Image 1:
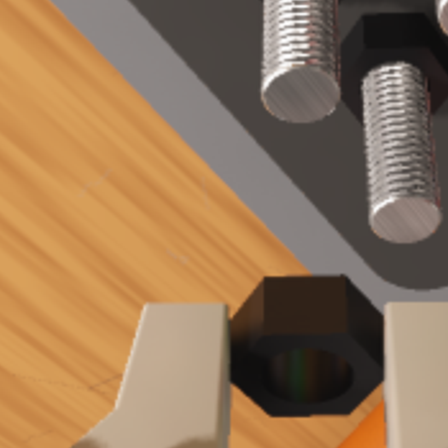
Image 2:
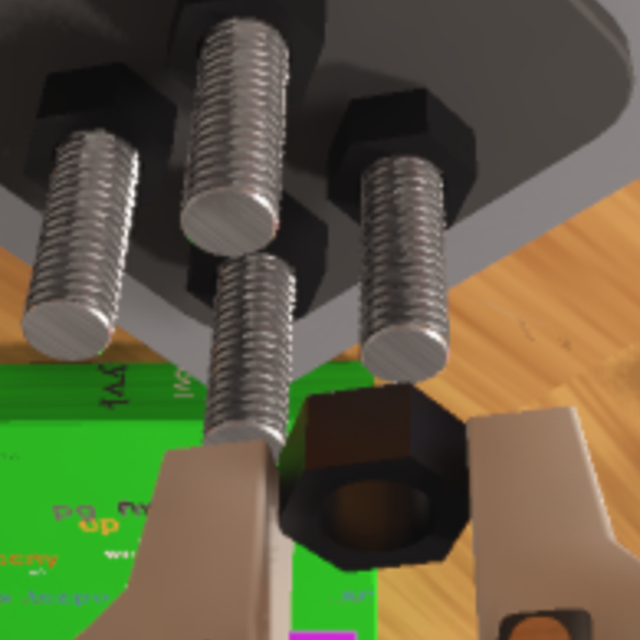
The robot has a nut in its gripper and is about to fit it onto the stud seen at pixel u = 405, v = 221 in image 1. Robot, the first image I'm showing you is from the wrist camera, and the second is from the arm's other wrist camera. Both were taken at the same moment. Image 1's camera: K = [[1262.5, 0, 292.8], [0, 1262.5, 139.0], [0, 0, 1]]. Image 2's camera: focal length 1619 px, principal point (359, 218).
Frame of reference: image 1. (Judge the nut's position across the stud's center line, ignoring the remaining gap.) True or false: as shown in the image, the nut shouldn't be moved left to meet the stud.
True
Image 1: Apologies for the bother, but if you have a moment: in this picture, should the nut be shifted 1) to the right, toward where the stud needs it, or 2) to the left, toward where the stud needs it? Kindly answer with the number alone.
1
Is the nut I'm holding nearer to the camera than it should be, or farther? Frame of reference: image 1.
It's nearer than it should be.
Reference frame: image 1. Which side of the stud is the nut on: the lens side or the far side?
the lens side
